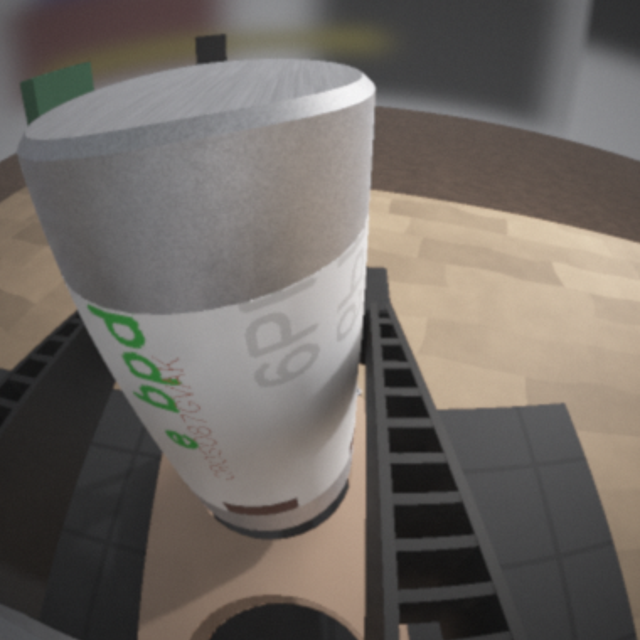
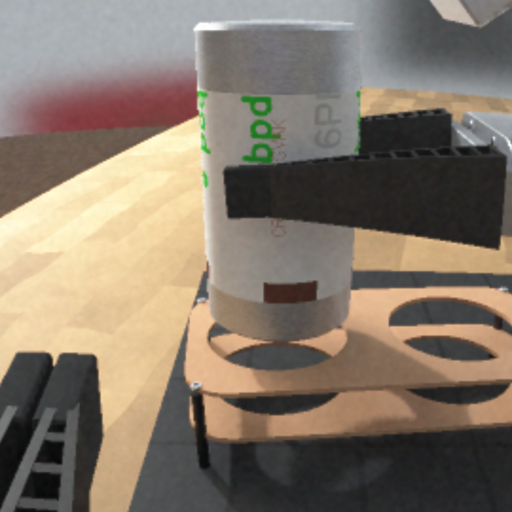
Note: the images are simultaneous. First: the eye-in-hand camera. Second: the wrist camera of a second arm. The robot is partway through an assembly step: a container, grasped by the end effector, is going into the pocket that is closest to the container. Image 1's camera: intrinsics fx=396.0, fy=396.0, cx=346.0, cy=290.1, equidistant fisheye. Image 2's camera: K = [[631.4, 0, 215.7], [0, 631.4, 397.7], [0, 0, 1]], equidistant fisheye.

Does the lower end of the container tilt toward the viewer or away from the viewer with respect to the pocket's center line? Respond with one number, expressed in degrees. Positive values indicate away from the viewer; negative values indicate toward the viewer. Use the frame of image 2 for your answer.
0.9

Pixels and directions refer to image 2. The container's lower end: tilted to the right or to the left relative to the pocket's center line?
Left

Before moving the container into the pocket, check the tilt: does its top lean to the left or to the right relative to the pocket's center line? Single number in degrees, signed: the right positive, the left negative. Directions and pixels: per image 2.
1.8
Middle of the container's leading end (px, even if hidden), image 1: [267, 452]
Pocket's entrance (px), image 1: [271, 464]
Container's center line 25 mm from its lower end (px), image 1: [257, 417]
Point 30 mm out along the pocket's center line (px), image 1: [261, 424]
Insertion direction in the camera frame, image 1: [-0.04, 0.79, 0.61]
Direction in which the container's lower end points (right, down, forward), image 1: [-0.02, 0.77, 0.63]
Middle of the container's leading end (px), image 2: [279, 308]
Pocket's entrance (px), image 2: [277, 333]
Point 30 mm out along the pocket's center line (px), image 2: [275, 272]
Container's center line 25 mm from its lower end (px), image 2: [279, 257]
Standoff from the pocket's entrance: 12.5 mm
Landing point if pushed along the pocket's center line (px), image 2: [279, 333]
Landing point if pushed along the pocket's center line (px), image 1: [271, 467]
